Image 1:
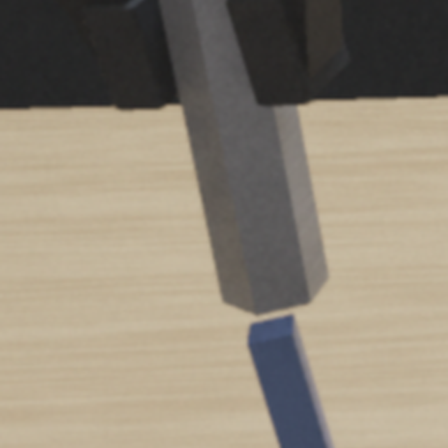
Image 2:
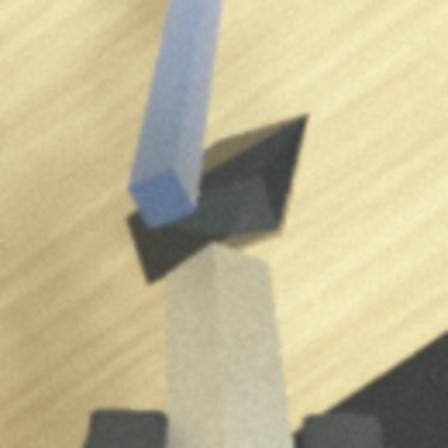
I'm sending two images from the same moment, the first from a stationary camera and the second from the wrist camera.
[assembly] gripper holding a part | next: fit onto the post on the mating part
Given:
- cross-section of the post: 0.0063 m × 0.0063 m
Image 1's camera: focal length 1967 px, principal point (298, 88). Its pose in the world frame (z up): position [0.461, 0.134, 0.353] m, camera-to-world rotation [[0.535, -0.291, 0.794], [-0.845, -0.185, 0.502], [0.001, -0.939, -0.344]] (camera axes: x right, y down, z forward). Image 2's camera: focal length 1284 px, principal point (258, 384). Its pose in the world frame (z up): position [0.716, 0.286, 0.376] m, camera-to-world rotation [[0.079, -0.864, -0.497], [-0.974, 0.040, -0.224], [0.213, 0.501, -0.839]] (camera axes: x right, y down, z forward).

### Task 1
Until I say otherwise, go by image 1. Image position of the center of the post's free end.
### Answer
(270, 328)
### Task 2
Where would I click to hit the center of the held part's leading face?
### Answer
(276, 292)
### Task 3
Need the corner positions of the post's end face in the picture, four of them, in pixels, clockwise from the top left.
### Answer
(249, 322), (294, 312), (292, 334), (246, 344)
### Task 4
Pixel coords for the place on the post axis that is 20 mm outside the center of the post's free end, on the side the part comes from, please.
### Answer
(229, 195)
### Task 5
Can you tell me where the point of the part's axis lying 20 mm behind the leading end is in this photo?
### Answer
(247, 147)
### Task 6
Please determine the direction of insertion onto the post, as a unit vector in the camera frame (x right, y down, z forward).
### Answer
[0.26, 0.91, 0.32]
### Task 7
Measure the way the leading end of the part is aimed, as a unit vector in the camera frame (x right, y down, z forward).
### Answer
[0.17, 0.93, 0.33]
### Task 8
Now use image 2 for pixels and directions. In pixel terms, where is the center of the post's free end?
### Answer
(161, 199)
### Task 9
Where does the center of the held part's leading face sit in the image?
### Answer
(221, 292)
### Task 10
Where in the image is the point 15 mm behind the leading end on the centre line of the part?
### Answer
(226, 364)
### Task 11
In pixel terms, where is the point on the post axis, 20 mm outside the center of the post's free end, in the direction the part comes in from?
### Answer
(145, 289)
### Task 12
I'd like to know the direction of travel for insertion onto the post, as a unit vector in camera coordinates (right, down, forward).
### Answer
[0.03, -0.60, 0.80]
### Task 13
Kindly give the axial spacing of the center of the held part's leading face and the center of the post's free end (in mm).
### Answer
9
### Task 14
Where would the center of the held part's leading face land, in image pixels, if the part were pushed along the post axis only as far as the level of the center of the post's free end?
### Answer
(225, 251)
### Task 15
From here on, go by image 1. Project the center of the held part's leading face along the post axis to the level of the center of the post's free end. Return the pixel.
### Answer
(296, 356)
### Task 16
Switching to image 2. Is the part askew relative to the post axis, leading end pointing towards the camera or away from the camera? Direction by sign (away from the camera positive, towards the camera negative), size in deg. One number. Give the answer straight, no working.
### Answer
+3.0
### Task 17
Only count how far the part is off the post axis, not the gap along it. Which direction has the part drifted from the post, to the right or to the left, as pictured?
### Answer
It has drifted to the right.
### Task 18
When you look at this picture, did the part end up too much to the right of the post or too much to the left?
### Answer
right
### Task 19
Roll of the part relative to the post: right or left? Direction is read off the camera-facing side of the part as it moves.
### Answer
Right
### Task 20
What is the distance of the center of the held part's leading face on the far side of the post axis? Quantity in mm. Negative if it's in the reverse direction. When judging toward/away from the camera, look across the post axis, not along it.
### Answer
+6
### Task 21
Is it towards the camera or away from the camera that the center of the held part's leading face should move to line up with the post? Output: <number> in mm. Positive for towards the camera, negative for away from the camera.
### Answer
+6
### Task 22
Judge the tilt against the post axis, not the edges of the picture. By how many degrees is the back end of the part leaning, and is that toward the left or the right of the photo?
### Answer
4.4°, toward the right.
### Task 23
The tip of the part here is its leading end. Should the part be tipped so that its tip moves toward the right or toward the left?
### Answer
Its tip should move toward the right.
